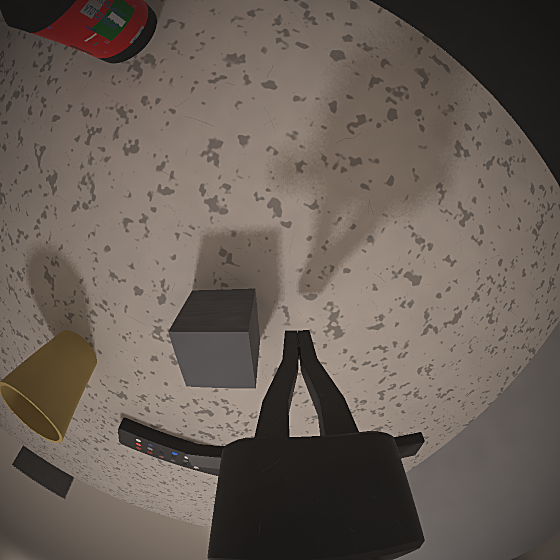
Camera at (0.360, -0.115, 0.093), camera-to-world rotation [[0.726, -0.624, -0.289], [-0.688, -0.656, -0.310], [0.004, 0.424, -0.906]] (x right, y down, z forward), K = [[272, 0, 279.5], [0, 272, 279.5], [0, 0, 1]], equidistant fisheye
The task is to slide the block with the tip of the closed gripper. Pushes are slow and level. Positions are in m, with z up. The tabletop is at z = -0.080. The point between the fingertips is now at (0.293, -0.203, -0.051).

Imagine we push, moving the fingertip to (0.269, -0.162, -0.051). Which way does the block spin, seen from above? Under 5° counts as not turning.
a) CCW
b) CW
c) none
a

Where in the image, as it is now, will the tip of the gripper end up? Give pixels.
(226, 320)

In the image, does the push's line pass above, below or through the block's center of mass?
Above it

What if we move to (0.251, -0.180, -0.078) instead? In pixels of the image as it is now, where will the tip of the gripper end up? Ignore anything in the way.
(234, 328)

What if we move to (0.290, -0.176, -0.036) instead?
(263, 328)

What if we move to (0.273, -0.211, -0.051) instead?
(282, 359)

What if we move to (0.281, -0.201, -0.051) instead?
(282, 345)

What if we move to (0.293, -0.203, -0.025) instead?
(299, 363)

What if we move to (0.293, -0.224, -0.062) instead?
(315, 344)

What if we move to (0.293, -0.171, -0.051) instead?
(263, 307)
